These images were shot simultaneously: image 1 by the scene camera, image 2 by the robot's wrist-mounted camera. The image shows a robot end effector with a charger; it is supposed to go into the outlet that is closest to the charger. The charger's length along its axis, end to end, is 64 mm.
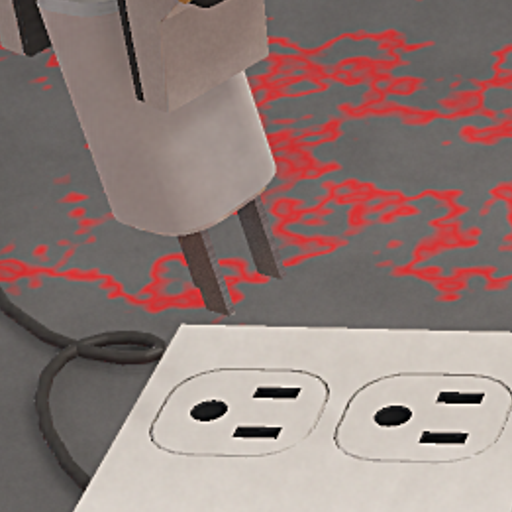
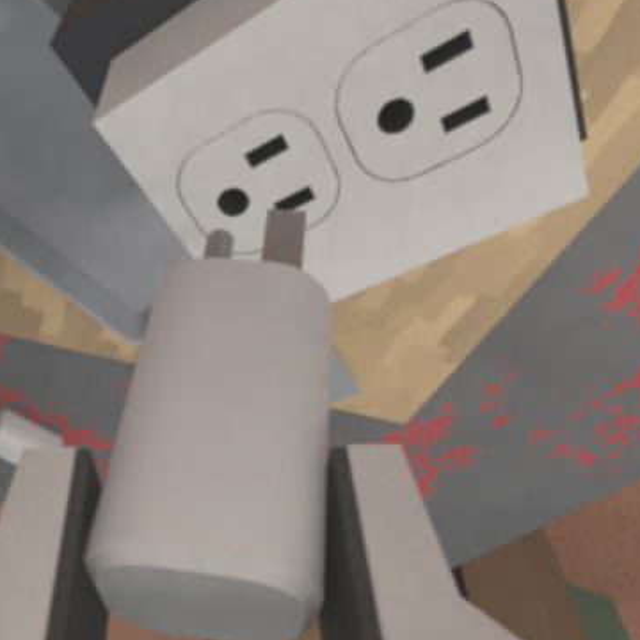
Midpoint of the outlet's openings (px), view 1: (240, 411)
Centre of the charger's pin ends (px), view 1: (228, 289)
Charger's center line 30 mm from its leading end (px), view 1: (178, 143)
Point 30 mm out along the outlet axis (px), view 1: (215, 269)
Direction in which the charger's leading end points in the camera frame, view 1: [0.22, 0.87, 0.44]
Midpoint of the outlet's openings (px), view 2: (258, 189)
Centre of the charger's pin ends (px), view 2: (254, 240)
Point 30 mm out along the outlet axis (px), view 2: (265, 280)
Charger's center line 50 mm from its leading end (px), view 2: (216, 496)
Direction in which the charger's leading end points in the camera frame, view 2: [0.16, -0.79, 0.60]
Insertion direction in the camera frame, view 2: [0.03, -0.74, 0.67]
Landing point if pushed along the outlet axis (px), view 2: (249, 172)
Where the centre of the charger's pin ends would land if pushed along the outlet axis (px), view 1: (248, 398)
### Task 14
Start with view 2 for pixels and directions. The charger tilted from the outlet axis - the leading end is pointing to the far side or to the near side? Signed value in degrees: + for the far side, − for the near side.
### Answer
-4
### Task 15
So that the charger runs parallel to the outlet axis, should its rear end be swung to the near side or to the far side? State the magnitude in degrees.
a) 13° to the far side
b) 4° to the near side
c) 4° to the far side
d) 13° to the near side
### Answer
b
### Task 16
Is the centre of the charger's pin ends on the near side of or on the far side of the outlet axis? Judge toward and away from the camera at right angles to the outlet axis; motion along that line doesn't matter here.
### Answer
Near side
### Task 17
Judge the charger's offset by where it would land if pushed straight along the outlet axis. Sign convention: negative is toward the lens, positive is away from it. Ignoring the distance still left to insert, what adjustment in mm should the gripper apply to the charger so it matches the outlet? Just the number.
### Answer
3.9
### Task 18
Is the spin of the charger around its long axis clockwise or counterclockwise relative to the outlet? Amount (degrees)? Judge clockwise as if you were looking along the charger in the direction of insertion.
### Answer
Clockwise, 30°
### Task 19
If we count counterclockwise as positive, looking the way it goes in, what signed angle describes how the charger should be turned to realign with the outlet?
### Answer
30°
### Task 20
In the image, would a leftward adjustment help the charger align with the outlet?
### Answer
No
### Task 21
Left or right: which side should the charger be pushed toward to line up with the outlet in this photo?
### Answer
right
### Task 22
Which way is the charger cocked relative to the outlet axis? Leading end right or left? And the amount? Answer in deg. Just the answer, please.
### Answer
Right, 8°
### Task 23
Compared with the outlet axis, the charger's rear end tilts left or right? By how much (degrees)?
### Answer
Left, 8°
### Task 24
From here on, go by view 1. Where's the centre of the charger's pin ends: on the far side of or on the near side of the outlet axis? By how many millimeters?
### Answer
Far side, 3.8 mm
